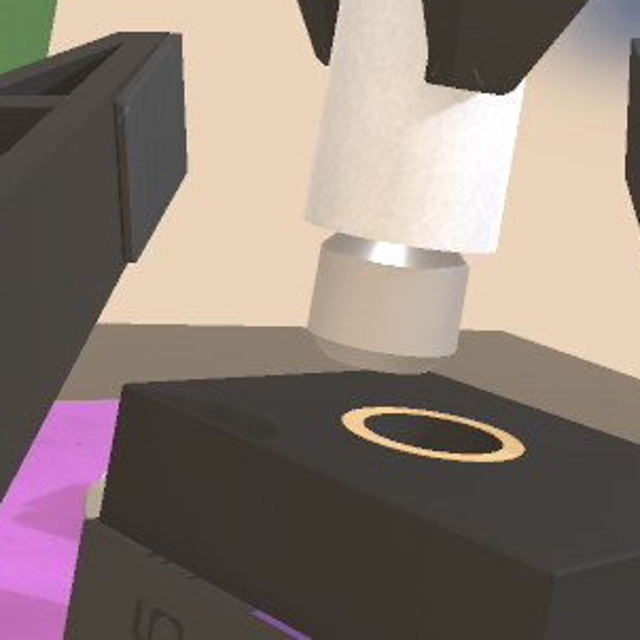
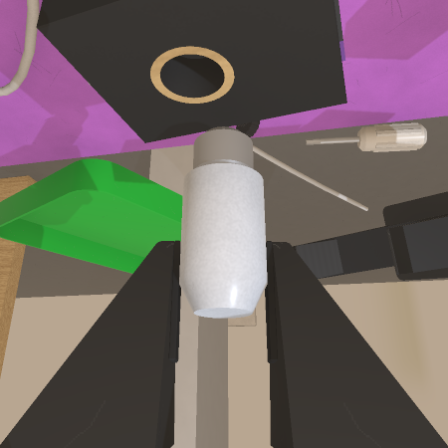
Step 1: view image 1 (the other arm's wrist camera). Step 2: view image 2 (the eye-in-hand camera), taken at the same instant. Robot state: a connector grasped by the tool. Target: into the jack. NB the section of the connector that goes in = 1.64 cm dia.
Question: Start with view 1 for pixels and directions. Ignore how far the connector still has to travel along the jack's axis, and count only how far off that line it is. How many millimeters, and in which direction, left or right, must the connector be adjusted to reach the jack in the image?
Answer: 7.6 mm, right
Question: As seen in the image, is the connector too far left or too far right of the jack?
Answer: Too far left
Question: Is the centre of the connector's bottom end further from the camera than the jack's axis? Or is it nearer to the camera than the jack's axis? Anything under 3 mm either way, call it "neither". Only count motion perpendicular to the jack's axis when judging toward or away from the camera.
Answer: Nearer
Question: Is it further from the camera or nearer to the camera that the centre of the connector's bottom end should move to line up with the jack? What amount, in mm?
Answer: 13.8 mm further
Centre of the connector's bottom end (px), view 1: [377, 360]
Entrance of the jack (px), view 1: [433, 433]
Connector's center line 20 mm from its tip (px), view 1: [409, 179]
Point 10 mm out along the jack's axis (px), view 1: [447, 349]
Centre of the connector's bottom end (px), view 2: [223, 138]
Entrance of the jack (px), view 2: [192, 77]
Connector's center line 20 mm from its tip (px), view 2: [223, 203]
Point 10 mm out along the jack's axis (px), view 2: [191, 108]
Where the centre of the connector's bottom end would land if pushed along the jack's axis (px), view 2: [223, 108]
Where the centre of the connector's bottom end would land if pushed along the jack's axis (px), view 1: [361, 451]
